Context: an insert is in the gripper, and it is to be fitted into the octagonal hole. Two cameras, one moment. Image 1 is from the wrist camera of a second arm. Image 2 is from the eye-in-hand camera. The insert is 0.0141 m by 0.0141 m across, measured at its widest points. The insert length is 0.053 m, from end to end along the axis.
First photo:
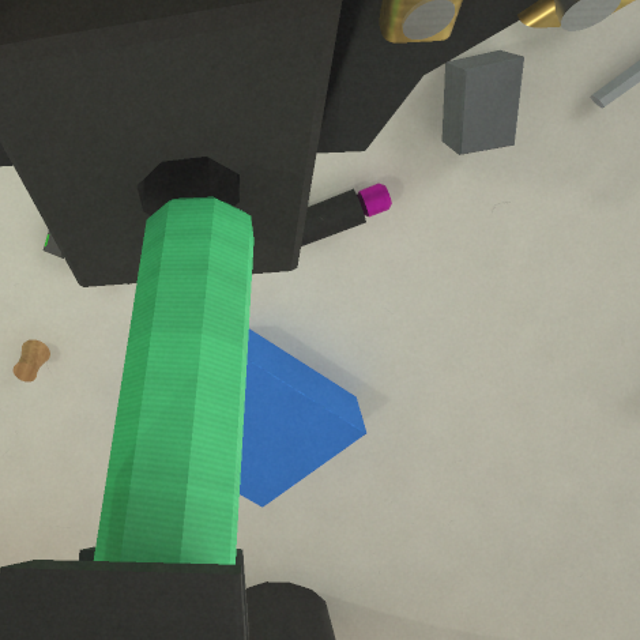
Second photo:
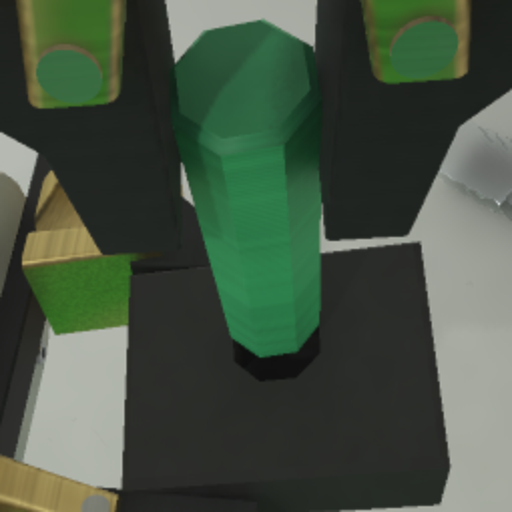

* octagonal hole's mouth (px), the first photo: (189,194)
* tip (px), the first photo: (201,223)
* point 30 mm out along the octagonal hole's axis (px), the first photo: (196,394)
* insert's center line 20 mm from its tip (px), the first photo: (186,359)
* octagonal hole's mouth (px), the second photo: (276,341)
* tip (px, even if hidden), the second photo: (273,316)
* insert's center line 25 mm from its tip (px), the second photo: (262,235)
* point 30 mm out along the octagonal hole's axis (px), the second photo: (249,225)
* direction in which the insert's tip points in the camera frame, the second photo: [0.12, 0.24, 0.96]
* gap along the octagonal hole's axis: 5 mm
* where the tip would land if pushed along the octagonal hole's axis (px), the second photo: (276,332)
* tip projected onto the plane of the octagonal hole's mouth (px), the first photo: (199,193)
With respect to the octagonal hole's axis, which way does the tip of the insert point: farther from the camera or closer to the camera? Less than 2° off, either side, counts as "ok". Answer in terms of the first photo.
closer
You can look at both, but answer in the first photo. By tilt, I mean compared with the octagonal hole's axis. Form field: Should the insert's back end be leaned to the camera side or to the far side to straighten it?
The back end should be leaned 4° to the camera side.
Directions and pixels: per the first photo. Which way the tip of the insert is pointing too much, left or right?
It points too much to the right.
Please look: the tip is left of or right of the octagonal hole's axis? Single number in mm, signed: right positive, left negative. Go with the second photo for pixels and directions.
0
